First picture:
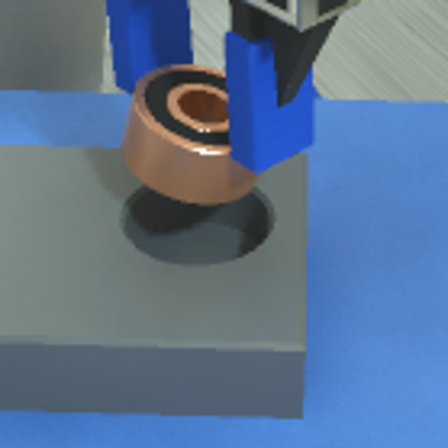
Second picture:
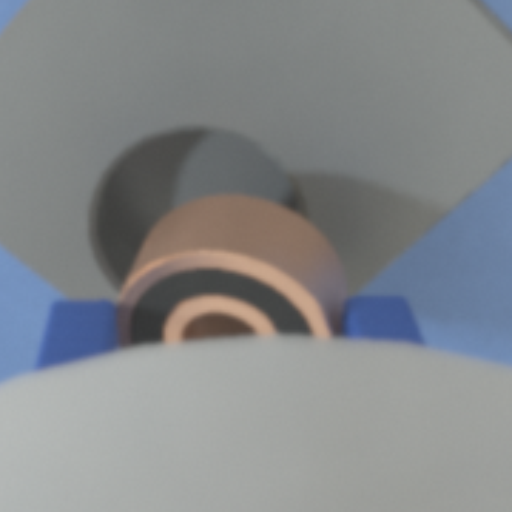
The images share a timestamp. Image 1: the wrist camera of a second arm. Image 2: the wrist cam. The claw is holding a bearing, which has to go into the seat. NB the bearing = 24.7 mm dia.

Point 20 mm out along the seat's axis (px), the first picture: [195, 121]
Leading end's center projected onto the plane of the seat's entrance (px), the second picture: [241, 252]
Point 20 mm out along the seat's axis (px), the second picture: [190, 311]
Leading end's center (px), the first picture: [190, 157]
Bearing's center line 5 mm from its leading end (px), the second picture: [233, 310]
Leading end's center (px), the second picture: [241, 284]
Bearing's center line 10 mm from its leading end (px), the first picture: [203, 112]
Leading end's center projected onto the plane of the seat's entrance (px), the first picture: [191, 195]
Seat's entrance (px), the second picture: [197, 229]
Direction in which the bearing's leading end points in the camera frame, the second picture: [0.23, -0.55, 0.80]

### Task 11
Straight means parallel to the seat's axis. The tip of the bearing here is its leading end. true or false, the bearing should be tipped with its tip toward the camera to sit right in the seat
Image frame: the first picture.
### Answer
true

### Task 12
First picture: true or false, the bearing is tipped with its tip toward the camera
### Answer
false
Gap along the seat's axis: 8.3 mm
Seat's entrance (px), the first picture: [197, 216]

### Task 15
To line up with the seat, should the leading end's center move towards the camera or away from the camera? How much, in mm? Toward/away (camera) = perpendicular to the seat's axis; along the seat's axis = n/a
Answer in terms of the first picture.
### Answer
Towards, 6.2 mm
